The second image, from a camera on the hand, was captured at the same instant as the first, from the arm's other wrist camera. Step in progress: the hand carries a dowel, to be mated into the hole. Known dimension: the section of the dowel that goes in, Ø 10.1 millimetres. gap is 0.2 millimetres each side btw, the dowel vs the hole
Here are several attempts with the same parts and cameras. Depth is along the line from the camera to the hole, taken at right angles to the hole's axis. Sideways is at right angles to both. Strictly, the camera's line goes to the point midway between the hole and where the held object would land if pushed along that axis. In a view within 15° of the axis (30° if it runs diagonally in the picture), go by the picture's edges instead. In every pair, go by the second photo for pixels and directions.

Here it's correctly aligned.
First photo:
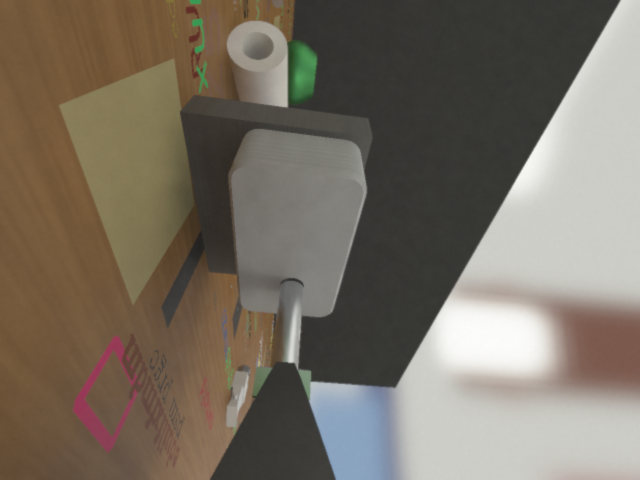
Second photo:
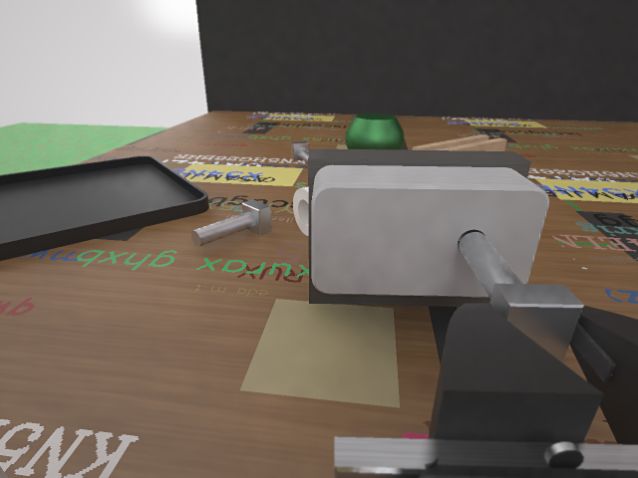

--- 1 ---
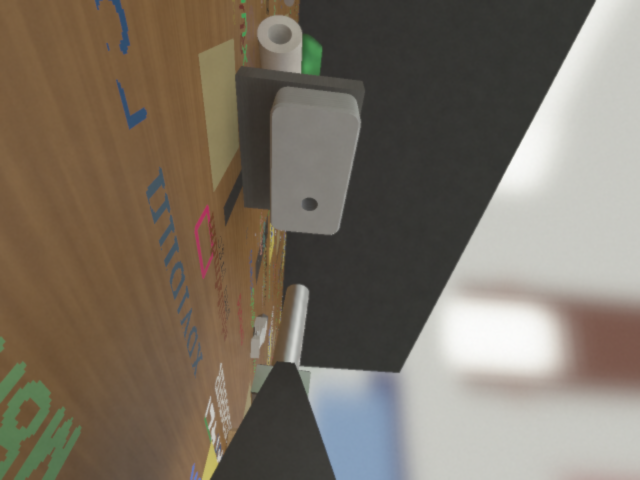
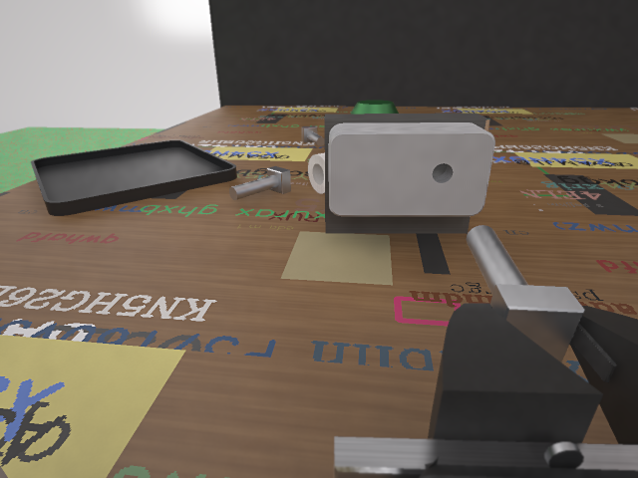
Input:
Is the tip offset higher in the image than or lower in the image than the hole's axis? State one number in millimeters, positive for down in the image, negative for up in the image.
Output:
3
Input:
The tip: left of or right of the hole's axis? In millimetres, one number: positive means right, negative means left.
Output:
-4
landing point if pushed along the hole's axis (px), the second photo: (434,178)
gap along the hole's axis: 70 mm
